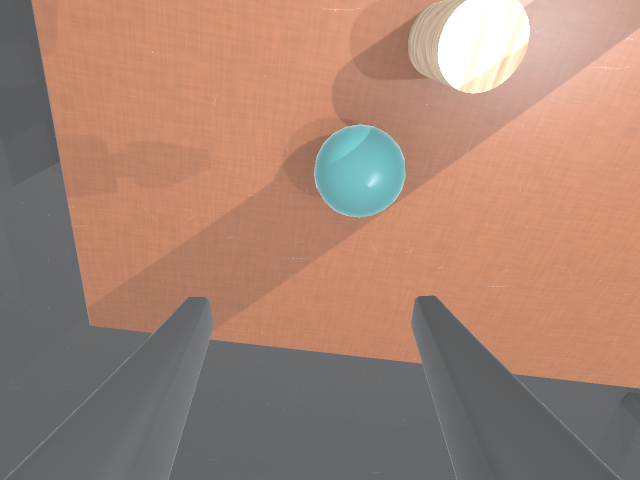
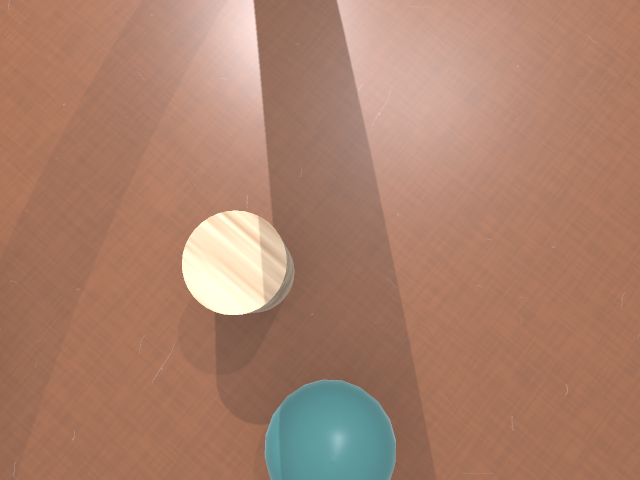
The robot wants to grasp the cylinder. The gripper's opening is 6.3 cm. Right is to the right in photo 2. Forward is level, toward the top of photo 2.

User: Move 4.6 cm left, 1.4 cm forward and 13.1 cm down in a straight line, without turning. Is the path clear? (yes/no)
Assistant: yes
